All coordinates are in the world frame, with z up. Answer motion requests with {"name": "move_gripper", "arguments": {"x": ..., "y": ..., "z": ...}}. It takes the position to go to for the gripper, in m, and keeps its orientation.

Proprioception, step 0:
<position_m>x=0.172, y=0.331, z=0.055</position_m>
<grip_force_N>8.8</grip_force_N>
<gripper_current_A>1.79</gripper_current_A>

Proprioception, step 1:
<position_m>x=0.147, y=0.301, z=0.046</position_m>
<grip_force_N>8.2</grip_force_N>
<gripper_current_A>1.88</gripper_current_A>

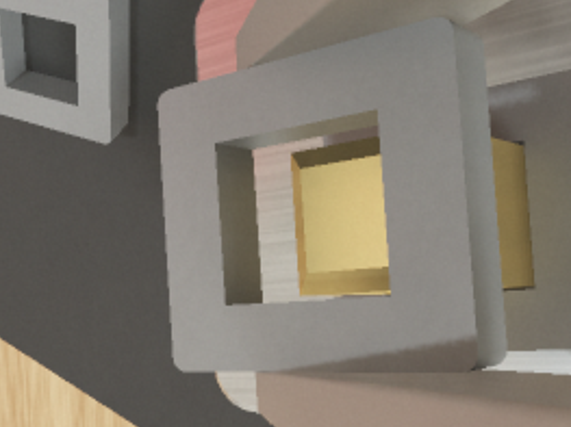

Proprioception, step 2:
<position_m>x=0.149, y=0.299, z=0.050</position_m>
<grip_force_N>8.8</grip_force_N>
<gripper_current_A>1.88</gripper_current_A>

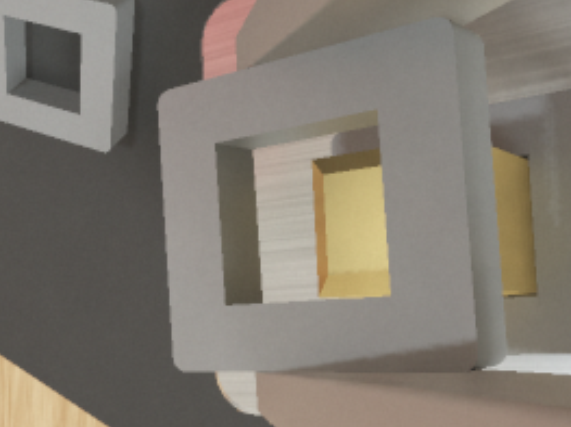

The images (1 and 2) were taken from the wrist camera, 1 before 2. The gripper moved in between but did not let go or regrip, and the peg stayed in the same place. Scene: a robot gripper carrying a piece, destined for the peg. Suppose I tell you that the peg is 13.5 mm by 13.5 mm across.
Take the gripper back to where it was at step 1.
{"name": "move_gripper", "arguments": {"x": 0.147, "y": 0.301, "z": 0.046}}
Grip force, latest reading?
8.8 N
